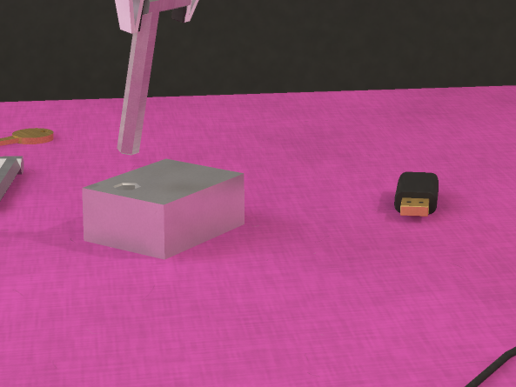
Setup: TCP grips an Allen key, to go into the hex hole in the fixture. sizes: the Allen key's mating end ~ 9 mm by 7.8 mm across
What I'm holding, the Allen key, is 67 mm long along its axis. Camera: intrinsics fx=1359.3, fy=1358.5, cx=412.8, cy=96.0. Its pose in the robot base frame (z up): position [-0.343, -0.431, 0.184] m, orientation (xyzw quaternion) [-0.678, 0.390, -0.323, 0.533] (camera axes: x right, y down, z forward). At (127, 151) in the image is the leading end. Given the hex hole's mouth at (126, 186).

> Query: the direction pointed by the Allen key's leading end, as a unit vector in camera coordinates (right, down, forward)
[-0.19, 0.93, 0.30]
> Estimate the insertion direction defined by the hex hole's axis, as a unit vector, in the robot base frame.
[0.00, 0.00, -1.00]
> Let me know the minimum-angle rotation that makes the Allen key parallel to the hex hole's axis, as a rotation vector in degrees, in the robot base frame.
[-11, -1, 0]
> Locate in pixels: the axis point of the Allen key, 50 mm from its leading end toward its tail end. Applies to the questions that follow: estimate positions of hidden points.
(144, 34)
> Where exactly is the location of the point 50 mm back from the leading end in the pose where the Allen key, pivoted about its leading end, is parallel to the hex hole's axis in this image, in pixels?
(124, 29)
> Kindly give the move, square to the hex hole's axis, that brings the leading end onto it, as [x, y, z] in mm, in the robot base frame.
[0.0, 1.0, 0.0]
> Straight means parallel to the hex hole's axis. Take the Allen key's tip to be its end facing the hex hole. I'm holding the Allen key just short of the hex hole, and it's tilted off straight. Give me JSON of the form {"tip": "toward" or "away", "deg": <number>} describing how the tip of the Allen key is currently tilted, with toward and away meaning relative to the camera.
{"tip": "away", "deg": 6.9}
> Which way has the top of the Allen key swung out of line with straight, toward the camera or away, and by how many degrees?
Toward the camera, 6.9°
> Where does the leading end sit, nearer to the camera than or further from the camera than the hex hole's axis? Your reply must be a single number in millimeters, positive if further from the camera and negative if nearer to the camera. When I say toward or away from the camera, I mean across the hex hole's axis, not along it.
-1
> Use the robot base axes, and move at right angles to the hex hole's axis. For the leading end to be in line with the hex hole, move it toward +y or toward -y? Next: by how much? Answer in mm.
+y, 1 mm
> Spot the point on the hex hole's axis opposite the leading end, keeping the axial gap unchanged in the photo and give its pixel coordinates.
(125, 151)
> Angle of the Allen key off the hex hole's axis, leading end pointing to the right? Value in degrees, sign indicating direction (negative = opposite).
-8.7
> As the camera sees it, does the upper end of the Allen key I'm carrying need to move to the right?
No
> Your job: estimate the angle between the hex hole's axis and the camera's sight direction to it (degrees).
73.5 degrees
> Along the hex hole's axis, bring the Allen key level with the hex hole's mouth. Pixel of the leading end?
(128, 186)
